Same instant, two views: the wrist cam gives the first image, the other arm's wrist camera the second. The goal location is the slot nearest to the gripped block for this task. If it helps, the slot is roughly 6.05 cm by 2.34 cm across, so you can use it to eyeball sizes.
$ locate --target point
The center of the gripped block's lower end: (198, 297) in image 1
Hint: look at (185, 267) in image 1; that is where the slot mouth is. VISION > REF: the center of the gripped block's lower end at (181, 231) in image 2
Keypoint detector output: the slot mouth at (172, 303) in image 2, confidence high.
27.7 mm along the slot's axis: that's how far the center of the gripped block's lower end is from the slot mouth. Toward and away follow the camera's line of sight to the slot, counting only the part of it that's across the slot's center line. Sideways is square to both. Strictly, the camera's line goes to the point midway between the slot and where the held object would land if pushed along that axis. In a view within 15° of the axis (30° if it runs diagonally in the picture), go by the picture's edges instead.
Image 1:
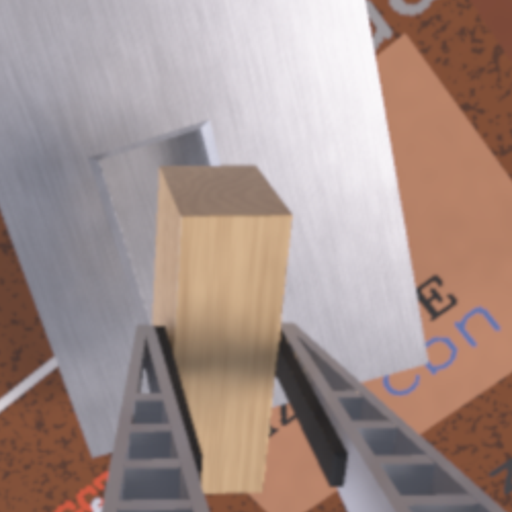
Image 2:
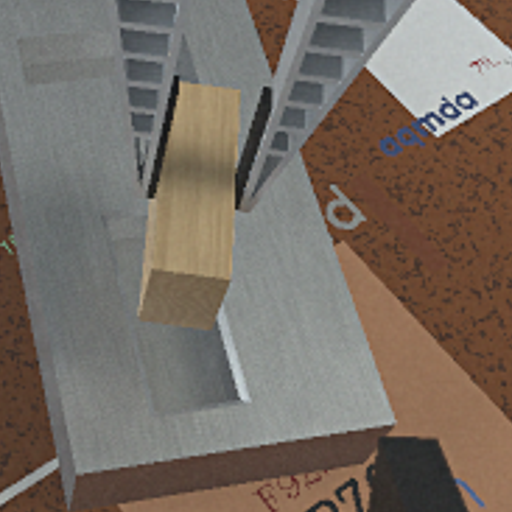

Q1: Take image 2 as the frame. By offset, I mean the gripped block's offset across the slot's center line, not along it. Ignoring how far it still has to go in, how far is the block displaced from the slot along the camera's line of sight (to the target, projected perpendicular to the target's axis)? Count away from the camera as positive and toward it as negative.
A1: +5.6 mm

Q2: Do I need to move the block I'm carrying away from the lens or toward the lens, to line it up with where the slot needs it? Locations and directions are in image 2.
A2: I need to move it toward the lens.

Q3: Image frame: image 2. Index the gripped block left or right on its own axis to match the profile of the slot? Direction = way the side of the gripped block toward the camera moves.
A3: Right

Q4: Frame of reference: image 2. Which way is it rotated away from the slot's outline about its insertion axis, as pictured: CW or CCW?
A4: CW

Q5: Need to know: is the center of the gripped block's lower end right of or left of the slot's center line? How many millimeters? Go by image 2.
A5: 3.1 mm left

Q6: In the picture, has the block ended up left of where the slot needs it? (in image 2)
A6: Yes
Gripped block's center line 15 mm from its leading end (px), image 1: (212, 333)
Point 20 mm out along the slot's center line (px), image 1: (200, 306)
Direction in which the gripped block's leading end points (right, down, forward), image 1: [-0.03, -0.39, 0.92]
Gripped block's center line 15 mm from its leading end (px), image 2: (191, 199)
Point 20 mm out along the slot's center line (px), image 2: (183, 267)
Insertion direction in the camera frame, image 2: [-0.06, 0.51, 0.86]
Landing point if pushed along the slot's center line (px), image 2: (166, 283)
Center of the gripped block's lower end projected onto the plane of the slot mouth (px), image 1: (177, 243)

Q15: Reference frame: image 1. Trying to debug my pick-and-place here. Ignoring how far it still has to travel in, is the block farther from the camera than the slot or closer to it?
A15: Closer

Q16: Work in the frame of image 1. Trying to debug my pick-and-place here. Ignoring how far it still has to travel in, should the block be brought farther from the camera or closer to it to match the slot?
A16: Farther
